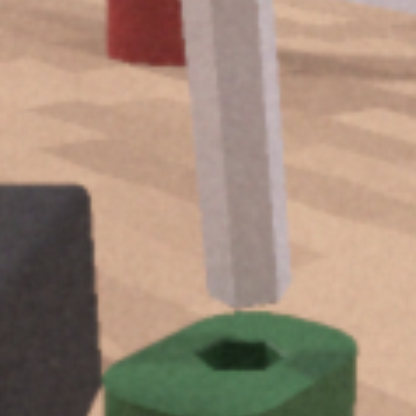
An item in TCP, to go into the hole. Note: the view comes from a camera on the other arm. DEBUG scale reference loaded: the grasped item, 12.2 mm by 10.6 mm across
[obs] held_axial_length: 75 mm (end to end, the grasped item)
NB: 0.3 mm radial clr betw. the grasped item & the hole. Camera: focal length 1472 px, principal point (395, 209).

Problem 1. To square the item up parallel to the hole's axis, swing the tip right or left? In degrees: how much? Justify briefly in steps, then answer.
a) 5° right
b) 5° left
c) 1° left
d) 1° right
Tip at (250, 291)
30 mm back along its center line: (234, 92)
If it were straight, that would be at (253, 86)
The difference has a component of 18.4 px left
At about 7.38 px/mm, that's 18.4 / 7.38 = 2.5 mm
Its upper end leans asin(2.5 / 30) = 5° that way, so its tip points right
Final answer: b

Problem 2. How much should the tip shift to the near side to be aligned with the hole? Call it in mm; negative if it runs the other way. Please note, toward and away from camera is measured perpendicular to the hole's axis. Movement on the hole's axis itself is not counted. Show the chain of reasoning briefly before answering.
Tip at (250, 291), hole at (240, 354)
Gap along the axis ≈ 9.0 mm
Pushed straight in, it lands at (249, 349)
Its miss has a component of 4.5 px to the far side
Scale that way ≈ 2.67 px/mm
Offset = 4.5 / 2.67 = 1.7 mm
Final answer: 1.7

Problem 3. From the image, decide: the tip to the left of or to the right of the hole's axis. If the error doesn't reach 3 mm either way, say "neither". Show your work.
Tip at (250, 291), hole at (240, 354)
Gap along the axis ≈ 9.0 mm
Pushed straight in, it lands at (249, 349)
Its miss has a component of 8.5 px right
Scale that way ≈ 6.95 px/mm
Offset = 8.5 / 6.95 = 1.2 mm
Final answer: neither

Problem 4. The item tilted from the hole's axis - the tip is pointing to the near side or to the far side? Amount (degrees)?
Far side, 6°

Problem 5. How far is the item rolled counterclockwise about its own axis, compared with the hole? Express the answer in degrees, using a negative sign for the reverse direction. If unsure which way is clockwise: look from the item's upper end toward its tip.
15

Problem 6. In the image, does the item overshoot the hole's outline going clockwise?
No.
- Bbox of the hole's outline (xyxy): [198, 339, 282, 370]
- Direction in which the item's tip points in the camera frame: [0.03, 0.92, 0.40]
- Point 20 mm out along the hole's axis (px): (242, 221)
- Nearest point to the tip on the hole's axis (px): (241, 295)
